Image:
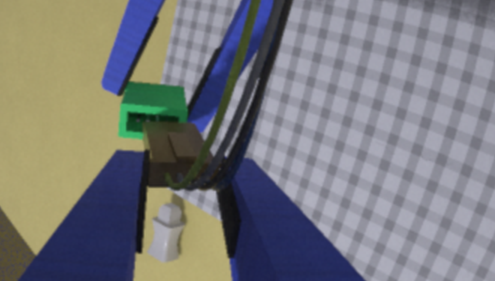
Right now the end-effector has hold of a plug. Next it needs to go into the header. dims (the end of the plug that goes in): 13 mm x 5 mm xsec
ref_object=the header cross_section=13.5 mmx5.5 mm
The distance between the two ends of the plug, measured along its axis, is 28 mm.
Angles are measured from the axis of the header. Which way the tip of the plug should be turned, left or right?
It should be turned to the right.

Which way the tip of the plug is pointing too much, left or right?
It points too much to the left.

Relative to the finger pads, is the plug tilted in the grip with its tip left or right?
Left

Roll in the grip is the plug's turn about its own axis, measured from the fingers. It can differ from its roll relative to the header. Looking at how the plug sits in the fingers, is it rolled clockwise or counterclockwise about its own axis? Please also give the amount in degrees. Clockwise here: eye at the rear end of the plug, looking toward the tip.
0°

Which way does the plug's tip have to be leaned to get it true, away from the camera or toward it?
Toward

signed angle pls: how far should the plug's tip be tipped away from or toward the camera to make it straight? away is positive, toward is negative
-3°

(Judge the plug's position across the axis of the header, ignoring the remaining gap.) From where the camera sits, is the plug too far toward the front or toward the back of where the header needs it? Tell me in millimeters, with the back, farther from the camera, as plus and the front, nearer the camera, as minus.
+1 mm
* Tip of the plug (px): [168, 131]
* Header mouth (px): [152, 123]
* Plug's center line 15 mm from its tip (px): [176, 152]
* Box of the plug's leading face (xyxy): [142, 121, 194, 140]
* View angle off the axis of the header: 20°
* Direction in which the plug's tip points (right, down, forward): [-0.09, -0.37, 0.92]
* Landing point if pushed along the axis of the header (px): [168, 129]
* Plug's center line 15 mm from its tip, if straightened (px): [168, 154]
